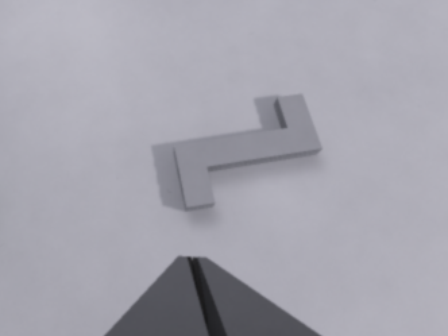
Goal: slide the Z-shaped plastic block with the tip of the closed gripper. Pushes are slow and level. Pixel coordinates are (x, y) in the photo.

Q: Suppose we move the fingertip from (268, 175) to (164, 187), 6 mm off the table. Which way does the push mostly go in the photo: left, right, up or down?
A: left

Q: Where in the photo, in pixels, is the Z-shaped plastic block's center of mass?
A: (246, 150)

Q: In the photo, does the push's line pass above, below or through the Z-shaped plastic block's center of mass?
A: Below it

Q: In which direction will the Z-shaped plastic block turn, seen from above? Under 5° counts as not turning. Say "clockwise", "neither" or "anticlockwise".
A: clockwise
